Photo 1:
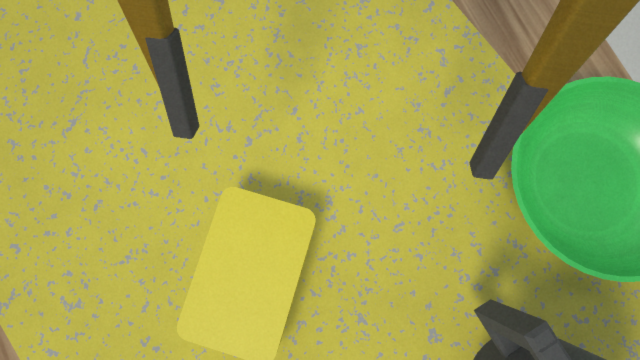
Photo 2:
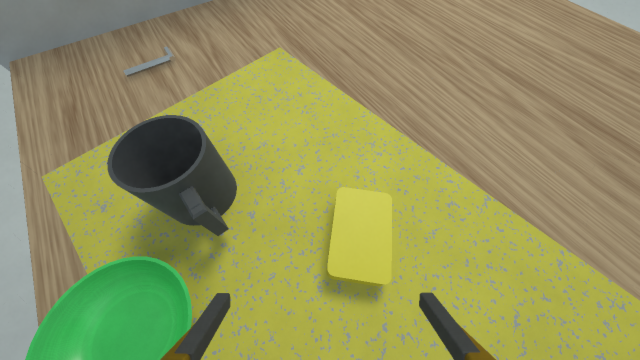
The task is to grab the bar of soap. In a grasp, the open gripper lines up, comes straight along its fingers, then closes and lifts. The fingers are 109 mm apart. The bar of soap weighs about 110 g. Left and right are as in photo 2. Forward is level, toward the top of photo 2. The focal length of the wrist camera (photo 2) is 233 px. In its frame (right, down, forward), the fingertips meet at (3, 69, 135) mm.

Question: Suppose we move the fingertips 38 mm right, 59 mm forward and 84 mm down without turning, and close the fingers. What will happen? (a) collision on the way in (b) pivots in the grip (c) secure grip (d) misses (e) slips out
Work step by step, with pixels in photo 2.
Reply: Open fingertips: (306, 235) and (413, 235)
Their height above the table: 13 mm
Way in: clear.
The fingers overlap it by 18 mm from their tips.
Width at the pads: 59 mm
Once gripped, the pads press on it about 10° from head-on.
Weight: about 110 g
Center of mass: (359, 234)
The pads can hold that.
Answer: c

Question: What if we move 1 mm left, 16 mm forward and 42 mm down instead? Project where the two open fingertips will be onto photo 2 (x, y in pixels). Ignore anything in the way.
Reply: (251, 276) and (392, 276)

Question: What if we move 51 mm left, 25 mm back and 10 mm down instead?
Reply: (136, 350) and (330, 349)
